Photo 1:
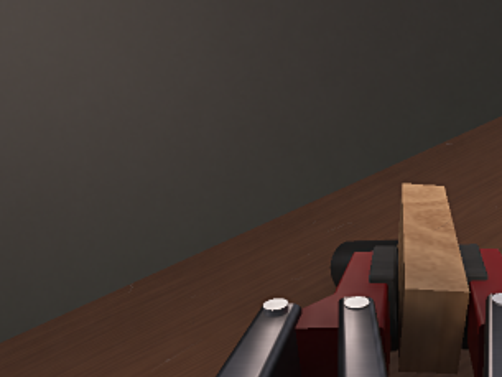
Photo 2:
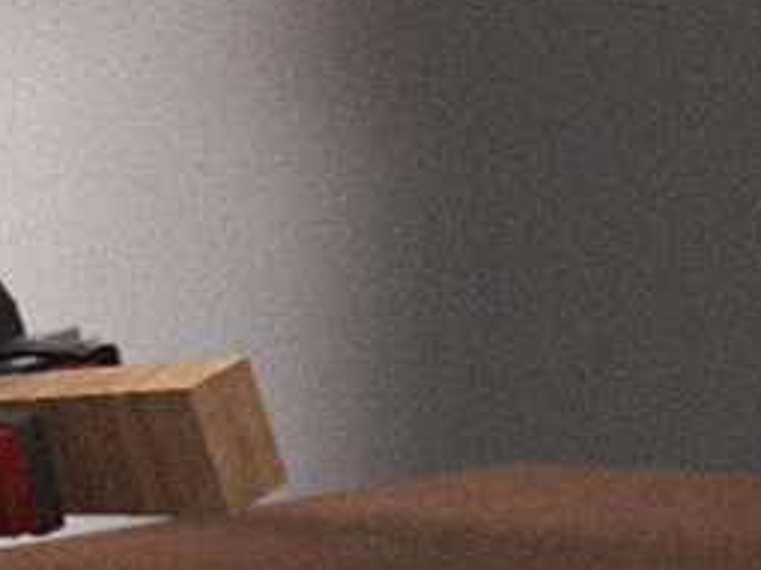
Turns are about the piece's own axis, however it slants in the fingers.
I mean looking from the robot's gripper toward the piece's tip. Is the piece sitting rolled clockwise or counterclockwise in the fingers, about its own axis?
clockwise
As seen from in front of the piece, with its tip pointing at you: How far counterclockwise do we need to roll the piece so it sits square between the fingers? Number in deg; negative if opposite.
-5.8
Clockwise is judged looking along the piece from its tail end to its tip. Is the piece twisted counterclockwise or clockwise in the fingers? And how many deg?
5.8 degrees clockwise
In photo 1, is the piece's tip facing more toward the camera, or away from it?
away
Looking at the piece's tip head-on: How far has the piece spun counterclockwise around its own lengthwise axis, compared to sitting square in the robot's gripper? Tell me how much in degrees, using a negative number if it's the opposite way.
5.8
